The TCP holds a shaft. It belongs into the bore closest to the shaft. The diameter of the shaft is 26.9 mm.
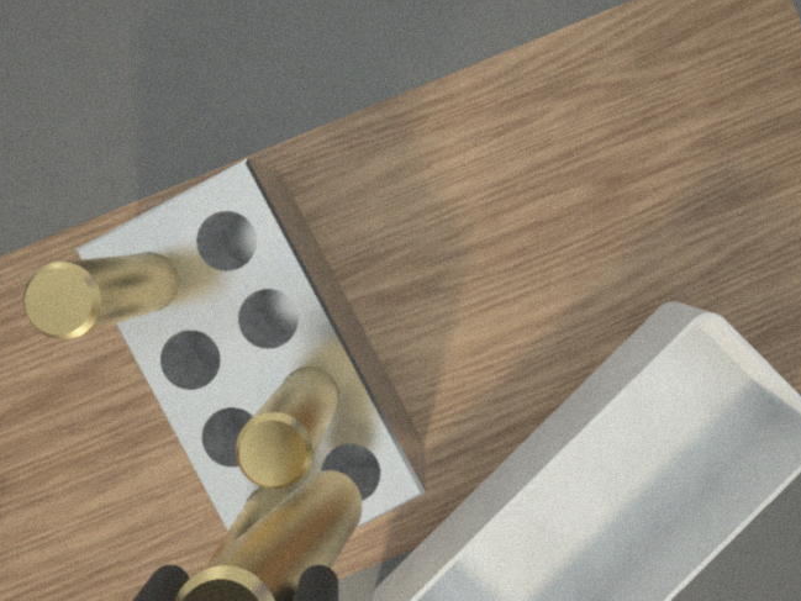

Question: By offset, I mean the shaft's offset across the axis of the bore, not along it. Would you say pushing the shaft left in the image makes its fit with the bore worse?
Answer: Yes
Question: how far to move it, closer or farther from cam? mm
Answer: farther, 1 mm
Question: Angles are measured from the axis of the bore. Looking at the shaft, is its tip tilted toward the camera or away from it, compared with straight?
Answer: away
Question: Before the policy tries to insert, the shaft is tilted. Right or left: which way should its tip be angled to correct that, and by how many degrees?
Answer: Left, 8 degrees
